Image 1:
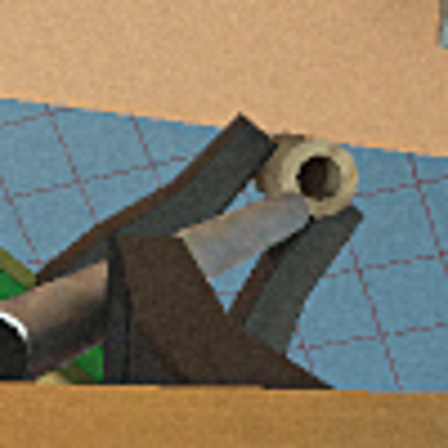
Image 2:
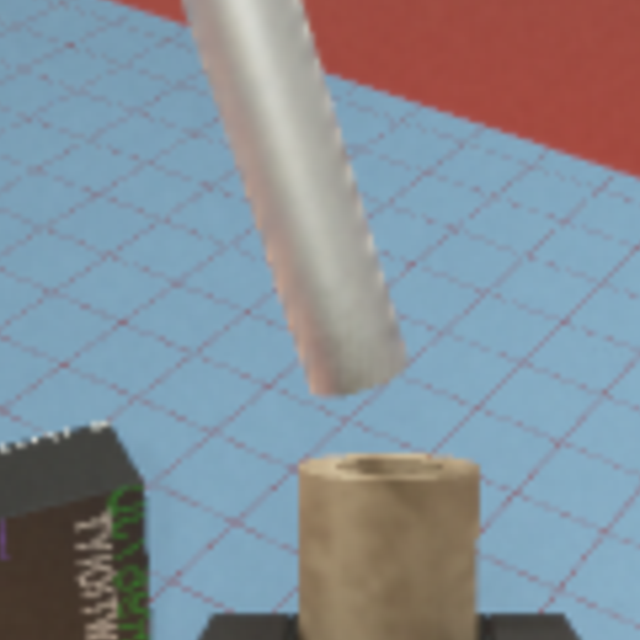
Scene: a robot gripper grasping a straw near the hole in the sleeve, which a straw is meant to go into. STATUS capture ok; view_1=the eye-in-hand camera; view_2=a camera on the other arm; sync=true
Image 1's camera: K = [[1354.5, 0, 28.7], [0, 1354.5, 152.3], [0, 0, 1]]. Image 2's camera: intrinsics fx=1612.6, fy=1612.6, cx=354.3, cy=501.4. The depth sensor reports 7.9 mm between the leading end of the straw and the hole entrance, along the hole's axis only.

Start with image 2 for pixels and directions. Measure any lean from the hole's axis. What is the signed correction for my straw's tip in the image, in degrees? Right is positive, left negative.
-17°
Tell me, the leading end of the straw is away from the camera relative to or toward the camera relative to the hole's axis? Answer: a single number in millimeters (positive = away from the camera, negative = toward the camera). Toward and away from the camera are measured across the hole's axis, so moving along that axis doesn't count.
-9
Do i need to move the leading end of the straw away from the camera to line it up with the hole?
Yes
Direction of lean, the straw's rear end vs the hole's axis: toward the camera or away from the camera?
Toward
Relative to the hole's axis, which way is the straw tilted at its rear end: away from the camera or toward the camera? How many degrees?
Toward, 14°
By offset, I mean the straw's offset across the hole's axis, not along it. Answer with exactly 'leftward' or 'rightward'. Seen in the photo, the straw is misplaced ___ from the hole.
leftward
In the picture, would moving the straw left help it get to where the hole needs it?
No
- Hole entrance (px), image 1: (319, 177)
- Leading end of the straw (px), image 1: (288, 211)
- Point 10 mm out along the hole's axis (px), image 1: (332, 181)
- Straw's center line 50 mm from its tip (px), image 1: (224, 241)
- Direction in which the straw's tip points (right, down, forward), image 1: [0.36, -0.05, 0.93]
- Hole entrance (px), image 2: (388, 466)
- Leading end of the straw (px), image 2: (359, 374)
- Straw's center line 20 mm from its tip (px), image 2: (274, 103)
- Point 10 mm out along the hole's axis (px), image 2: (389, 337)
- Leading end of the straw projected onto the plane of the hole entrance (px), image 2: (359, 484)
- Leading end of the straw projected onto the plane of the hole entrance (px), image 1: (279, 206)
